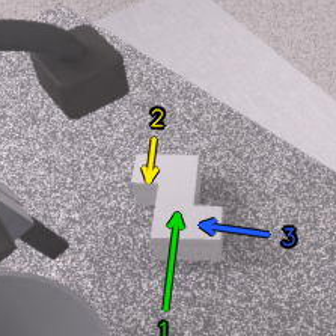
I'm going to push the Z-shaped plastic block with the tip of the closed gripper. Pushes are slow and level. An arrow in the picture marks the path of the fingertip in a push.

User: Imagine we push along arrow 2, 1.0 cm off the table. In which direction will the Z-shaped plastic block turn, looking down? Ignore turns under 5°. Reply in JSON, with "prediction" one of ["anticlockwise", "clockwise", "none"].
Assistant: {"prediction": "anticlockwise"}
